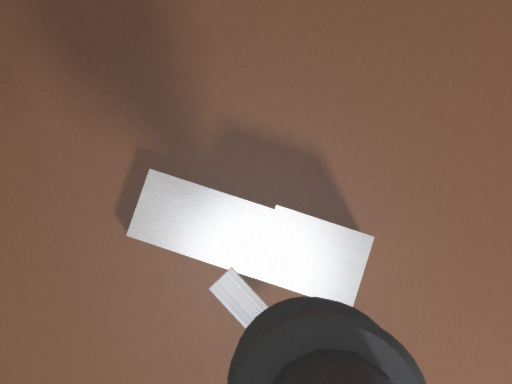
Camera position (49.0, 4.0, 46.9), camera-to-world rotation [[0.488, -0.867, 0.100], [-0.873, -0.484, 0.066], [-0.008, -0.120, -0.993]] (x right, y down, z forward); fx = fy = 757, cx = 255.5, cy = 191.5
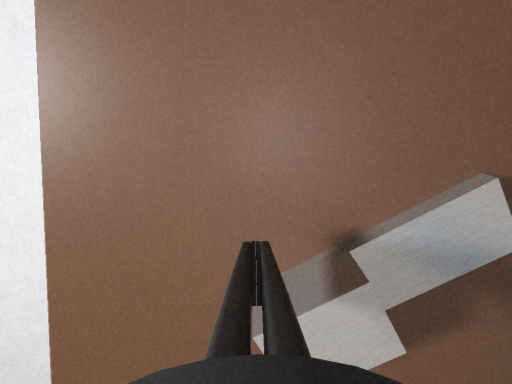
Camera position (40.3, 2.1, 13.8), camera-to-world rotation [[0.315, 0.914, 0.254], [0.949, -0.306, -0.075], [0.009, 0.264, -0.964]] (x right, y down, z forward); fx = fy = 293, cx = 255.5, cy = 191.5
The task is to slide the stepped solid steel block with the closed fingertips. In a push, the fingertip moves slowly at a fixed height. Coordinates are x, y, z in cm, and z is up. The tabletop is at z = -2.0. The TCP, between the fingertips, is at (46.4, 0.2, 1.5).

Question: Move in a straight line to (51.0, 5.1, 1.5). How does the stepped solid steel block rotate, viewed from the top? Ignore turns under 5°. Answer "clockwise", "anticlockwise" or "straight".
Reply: clockwise

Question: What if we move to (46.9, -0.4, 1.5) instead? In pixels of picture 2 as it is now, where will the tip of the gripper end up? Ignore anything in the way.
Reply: (249, 268)

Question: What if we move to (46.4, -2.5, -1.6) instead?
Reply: (210, 242)
